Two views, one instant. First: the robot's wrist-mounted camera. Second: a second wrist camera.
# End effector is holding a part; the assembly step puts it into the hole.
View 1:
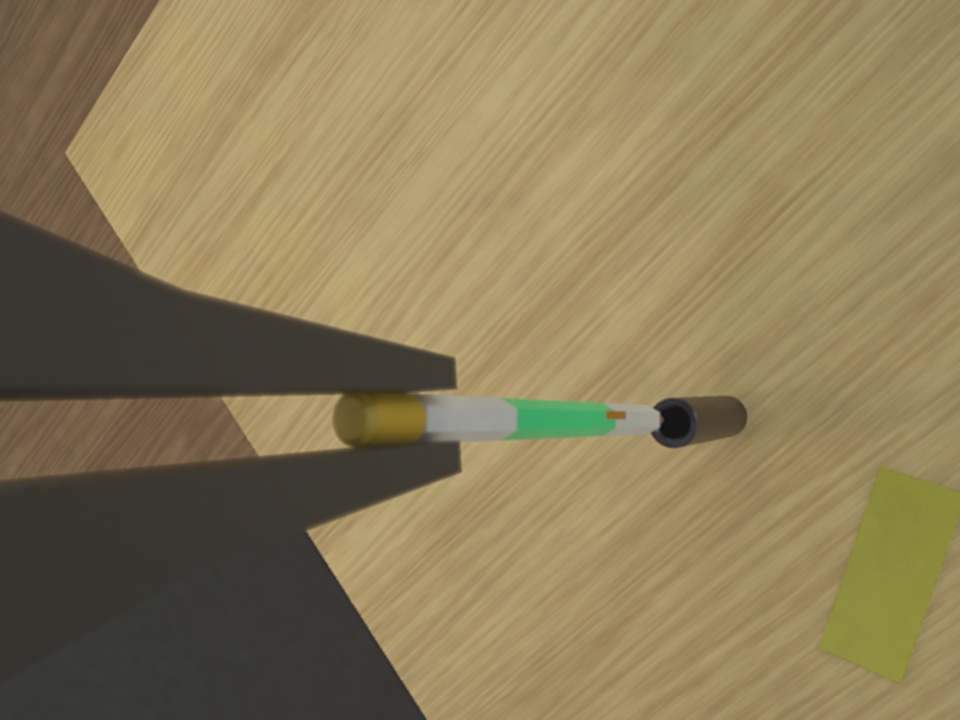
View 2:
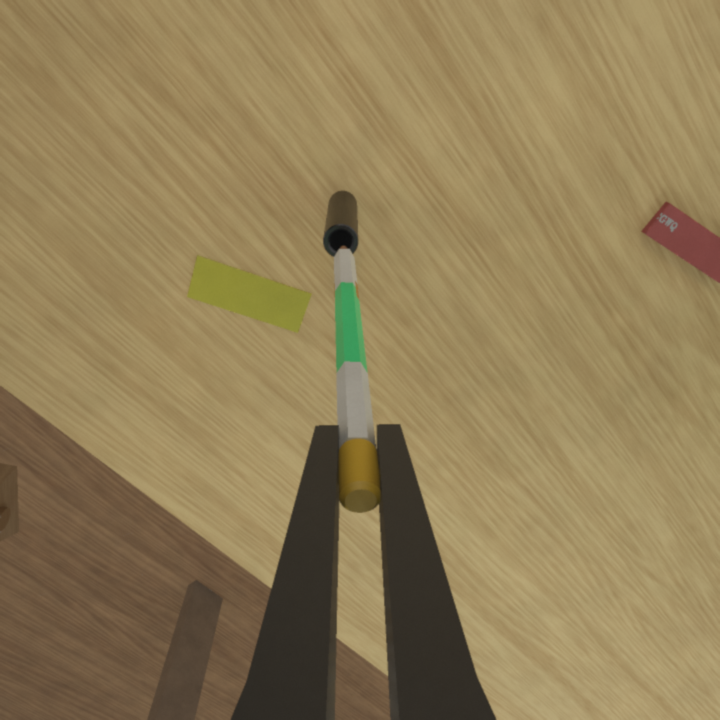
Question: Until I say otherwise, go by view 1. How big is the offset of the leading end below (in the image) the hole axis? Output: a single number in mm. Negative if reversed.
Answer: -1.2

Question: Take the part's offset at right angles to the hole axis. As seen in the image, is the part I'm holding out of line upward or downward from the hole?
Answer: upward

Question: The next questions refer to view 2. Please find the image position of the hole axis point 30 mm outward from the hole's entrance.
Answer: [339, 267]

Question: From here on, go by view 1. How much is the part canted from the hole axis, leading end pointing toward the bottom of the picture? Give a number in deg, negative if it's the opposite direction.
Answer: +2

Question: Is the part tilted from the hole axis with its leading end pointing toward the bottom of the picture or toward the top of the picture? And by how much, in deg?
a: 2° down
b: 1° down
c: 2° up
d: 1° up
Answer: a

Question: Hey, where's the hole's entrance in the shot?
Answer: [672, 423]

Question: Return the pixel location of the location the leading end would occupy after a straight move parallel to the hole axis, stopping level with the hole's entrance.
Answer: [670, 418]

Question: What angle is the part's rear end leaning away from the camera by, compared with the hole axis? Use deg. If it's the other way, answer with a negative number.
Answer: -1

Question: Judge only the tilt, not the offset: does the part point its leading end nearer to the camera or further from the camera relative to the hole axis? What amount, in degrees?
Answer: Further, 1°

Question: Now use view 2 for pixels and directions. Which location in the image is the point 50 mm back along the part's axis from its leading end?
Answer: [346, 297]

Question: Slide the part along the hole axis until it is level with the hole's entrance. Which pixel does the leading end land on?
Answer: [343, 240]

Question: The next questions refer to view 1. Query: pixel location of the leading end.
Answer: [662, 419]

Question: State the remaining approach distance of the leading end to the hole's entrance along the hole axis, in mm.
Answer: 7.0 mm

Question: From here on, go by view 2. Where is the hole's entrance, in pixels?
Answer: [340, 241]

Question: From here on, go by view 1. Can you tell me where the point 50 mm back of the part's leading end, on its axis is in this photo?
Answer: [595, 419]

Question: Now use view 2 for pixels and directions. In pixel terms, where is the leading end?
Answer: [343, 245]

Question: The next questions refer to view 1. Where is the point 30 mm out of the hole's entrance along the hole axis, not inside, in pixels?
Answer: [636, 427]

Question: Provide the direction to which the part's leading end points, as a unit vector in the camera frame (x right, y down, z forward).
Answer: [0.49, 0.06, 0.87]

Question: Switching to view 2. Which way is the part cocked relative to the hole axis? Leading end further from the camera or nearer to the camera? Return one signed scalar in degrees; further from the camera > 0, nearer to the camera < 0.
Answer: -1
